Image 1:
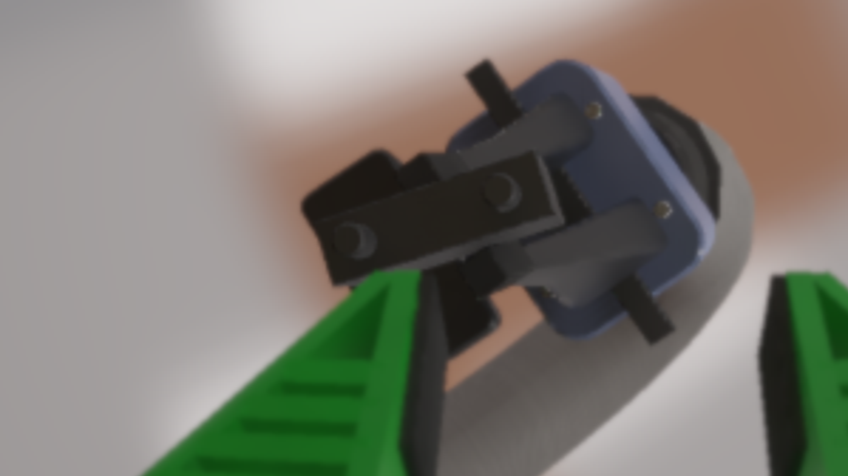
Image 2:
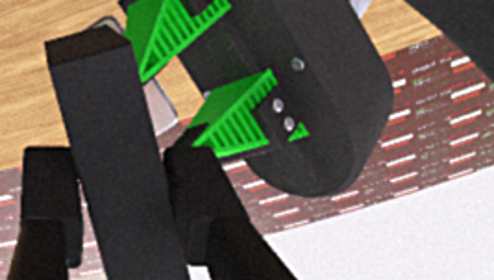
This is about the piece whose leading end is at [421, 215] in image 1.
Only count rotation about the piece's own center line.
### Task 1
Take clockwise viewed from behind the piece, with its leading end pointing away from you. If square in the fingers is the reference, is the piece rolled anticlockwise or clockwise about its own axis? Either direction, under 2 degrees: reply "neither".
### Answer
anticlockwise

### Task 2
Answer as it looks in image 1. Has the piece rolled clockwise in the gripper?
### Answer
yes

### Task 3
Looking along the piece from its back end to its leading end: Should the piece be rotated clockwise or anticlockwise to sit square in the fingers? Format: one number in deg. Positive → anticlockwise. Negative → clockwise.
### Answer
-16
